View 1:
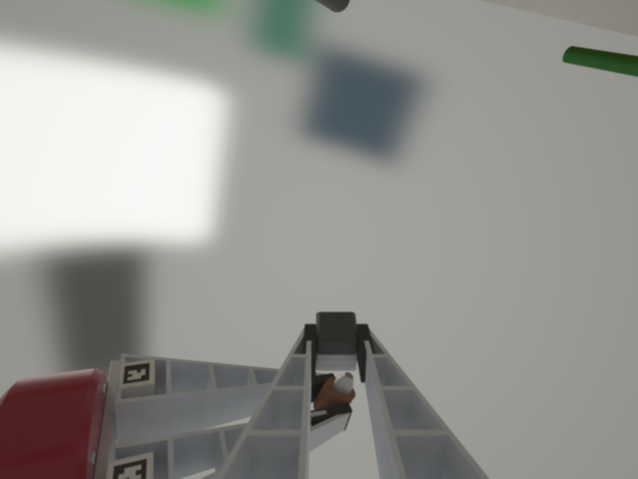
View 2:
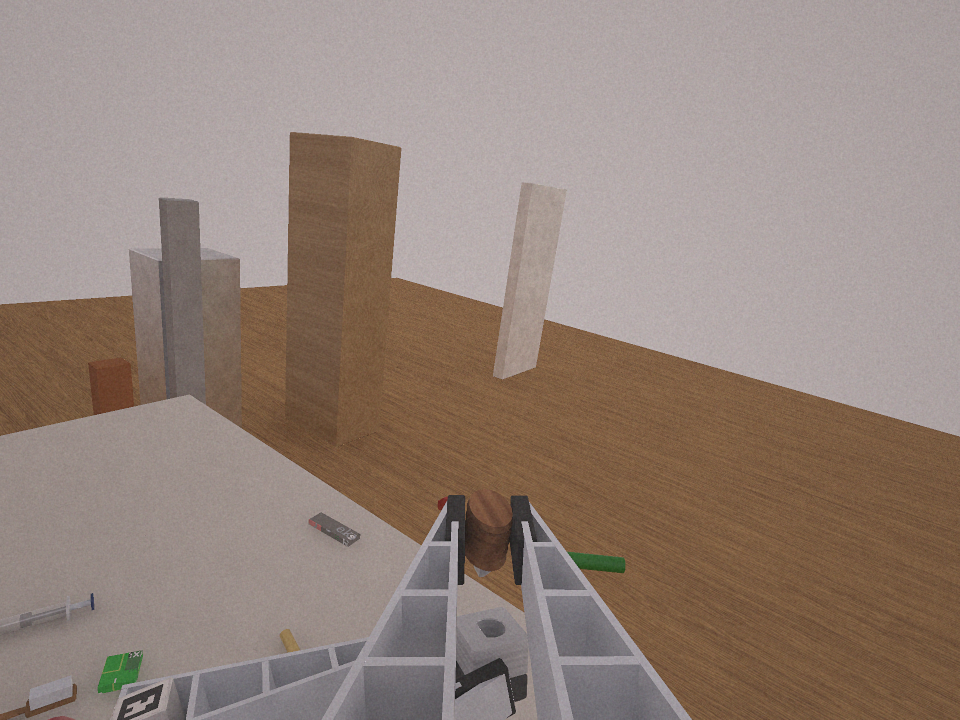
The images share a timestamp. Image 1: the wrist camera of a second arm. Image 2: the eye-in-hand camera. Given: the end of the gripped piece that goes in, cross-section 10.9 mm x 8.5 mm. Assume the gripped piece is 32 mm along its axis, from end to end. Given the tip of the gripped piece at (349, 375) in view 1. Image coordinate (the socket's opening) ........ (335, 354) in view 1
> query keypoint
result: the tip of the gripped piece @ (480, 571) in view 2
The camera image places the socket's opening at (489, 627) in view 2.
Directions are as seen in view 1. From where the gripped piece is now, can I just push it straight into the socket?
No. Tilt the gripped piece's rear end 23.0° right and 7.9° to the far side, pivoting on its tip. Twist it 2.9° clockwise, as seen from its rear end. Move the gripped piece 8.5 mm left. Then slide it straight in.
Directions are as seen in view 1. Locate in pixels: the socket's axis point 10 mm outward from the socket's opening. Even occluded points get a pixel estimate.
(335, 366)
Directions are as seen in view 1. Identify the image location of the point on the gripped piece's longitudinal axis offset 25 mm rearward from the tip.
(331, 402)
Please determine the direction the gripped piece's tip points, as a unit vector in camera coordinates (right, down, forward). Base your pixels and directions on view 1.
[0.40, -0.82, -0.40]
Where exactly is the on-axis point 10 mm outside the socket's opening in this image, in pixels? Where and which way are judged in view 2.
(490, 601)
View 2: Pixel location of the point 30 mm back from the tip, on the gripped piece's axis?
(489, 512)
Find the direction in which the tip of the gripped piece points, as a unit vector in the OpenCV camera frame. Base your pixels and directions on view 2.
[-0.11, 0.88, 0.47]
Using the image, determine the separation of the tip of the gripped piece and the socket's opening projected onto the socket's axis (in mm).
17.4 mm
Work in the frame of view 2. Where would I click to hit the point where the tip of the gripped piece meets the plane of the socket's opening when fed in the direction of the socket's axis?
(478, 615)
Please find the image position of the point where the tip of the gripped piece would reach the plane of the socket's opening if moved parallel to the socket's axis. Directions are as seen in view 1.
(350, 355)
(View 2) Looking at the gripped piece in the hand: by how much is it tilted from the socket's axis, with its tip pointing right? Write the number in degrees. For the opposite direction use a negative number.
-5.4
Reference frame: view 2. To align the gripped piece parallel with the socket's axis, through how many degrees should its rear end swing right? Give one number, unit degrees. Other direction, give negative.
-5.4
